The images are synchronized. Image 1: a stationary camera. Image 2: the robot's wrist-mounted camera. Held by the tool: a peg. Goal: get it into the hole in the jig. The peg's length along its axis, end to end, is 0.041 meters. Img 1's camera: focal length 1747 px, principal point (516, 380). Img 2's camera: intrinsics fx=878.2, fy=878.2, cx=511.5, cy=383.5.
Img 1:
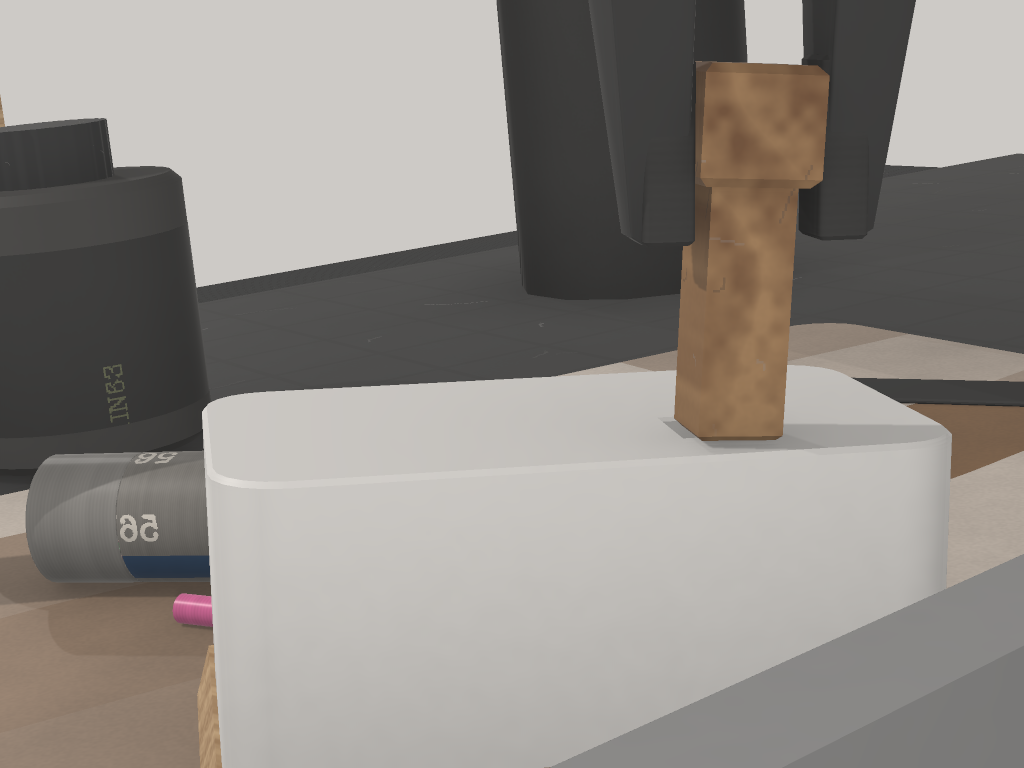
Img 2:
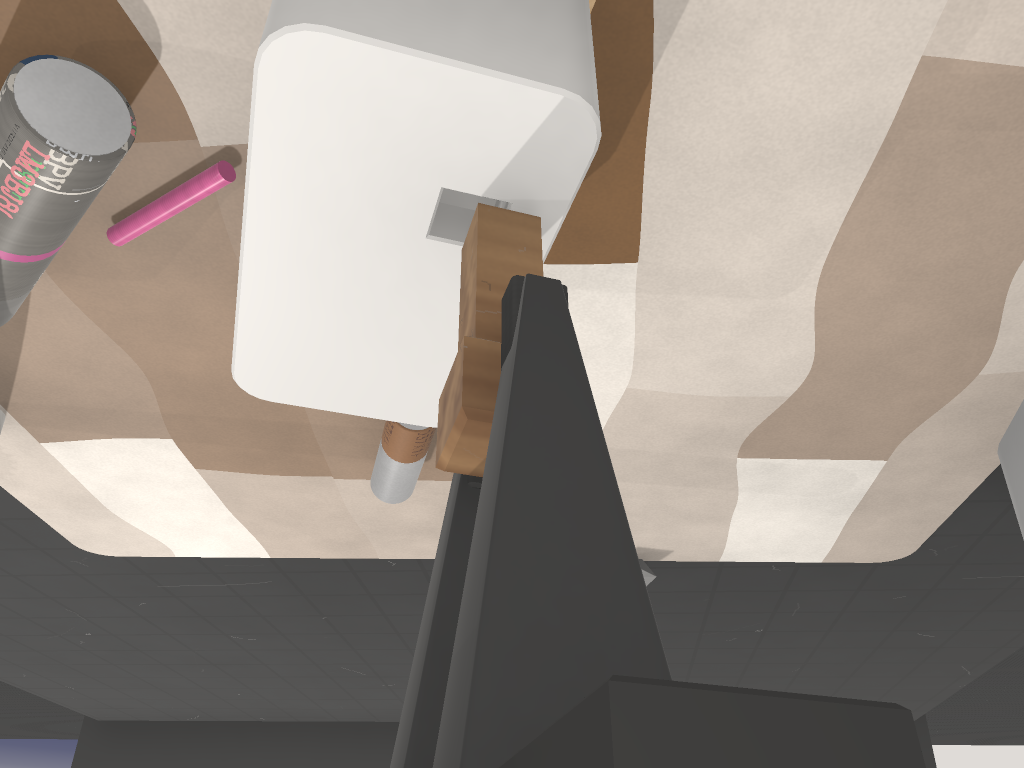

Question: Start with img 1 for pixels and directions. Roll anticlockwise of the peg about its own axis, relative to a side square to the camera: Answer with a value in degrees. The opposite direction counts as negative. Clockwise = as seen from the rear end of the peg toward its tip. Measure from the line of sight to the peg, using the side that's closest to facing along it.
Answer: +18

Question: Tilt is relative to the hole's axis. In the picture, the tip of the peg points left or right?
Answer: left

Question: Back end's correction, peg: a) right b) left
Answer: b

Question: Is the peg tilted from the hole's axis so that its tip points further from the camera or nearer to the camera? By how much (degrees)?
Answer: Nearer, 1 degree

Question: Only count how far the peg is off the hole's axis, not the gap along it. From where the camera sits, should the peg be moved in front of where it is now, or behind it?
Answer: behind

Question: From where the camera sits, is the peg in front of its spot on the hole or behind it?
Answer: in front

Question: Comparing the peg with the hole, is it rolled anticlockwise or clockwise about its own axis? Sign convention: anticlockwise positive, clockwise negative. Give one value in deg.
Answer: 0
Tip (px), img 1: (727, 432)
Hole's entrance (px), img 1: (714, 425)
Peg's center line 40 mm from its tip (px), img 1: (747, 76)
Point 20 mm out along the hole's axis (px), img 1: (716, 255)
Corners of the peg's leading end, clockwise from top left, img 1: (680, 424), (751, 423), (775, 440), (701, 440)
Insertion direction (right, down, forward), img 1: [0.01, 0.98, 0.20]
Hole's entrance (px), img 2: (468, 221)
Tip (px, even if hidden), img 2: (500, 231)
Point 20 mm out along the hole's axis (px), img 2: (463, 321)
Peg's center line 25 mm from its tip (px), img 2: (500, 353)
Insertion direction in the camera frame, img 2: [0.00, -0.81, 0.59]
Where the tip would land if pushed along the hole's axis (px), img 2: (500, 229)
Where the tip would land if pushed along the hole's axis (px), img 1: (727, 435)

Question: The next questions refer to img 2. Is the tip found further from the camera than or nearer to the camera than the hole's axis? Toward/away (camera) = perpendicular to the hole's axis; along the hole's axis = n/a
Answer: Further

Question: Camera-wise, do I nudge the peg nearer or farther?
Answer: nearer

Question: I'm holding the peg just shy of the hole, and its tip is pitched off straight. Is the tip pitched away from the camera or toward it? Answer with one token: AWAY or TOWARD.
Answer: AWAY
